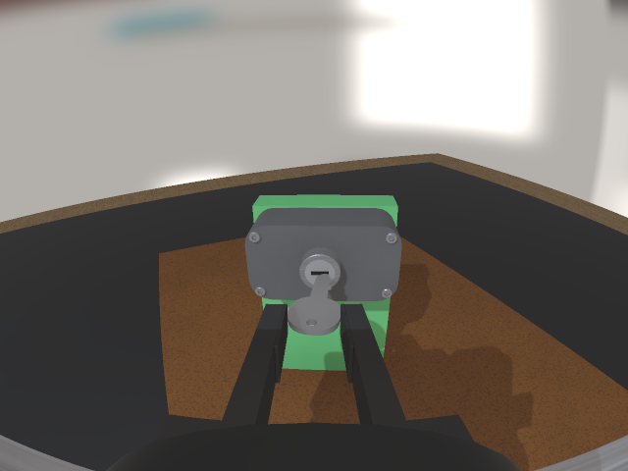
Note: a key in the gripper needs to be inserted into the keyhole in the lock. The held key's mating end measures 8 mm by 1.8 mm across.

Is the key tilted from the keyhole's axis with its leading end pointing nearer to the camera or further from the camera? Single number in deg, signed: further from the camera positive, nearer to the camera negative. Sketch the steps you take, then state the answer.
If it were straight, the key would be seen about 30° from end-on
It's seen about 34° from end-on
Its tail end leans 34 - 30 = 4° further from the camera, so its leading end points nearer to the camera
Answer: -4
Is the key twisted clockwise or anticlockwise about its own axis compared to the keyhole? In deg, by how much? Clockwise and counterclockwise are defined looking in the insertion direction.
1 degree clockwise
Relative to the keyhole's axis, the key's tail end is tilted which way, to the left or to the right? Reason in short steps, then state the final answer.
Leading end at [325, 275]
30 mm back along its center line: [314, 316]
If it were straight, that would be at [322, 314]
The difference has a component of 8.4 px to the left
At about 2.56 px/mm, that's 8.4 / 2.56 = 3.3 mm
Its tail end leans asin(3.3 / 30) = 6° that way, so its leading end points to the right
Answer: Left
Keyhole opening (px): [319, 273]
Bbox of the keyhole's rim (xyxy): [310, 271, 328, 275]
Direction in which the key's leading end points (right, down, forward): [0.18, -0.44, 0.88]
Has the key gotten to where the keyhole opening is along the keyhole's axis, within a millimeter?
Yes
